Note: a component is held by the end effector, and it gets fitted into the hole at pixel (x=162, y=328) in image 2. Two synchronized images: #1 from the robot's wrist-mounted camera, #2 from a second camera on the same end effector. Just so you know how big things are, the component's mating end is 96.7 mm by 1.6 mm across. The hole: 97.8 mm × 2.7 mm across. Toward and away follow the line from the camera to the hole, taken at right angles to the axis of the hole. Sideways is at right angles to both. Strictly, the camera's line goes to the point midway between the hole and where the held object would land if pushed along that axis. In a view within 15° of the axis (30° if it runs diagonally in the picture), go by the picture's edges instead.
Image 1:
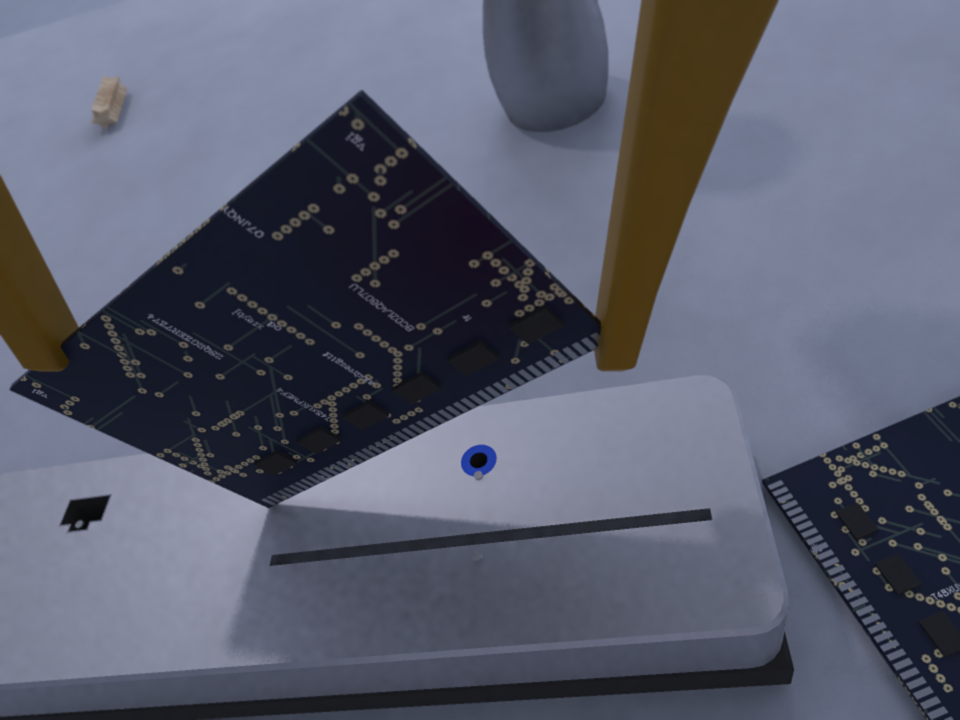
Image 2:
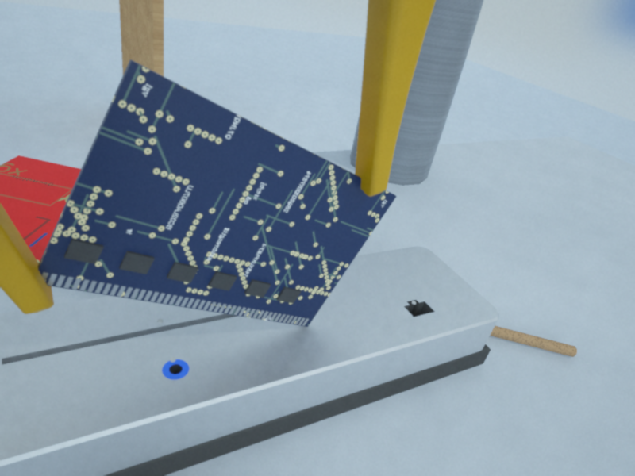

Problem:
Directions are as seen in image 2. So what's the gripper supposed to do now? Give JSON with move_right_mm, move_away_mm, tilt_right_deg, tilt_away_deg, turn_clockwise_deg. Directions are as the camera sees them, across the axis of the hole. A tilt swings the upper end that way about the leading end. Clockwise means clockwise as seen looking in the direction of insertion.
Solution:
{"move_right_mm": -11.7, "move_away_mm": 12.3, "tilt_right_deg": -24, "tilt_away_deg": -8, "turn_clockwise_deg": 1}
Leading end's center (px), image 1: (415, 434)
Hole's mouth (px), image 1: (477, 538)
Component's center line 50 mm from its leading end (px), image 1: (212, 307)
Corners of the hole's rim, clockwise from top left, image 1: (277, 554), (702, 508), (705, 520), (275, 565)
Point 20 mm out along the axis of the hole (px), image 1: (452, 493)
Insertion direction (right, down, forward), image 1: [0.25, 0.62, 0.75]
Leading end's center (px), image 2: (198, 308)
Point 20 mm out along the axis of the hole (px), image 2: (162, 286)
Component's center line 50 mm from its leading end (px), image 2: (275, 178)
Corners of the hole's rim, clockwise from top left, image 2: (7, 357), (279, 302), (282, 306), (7, 363)
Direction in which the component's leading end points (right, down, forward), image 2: [-0.52, 0.81, 0.27]
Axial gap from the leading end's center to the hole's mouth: 21 mm
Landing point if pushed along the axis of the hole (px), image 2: (196, 352)
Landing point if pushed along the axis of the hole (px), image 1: (443, 483)
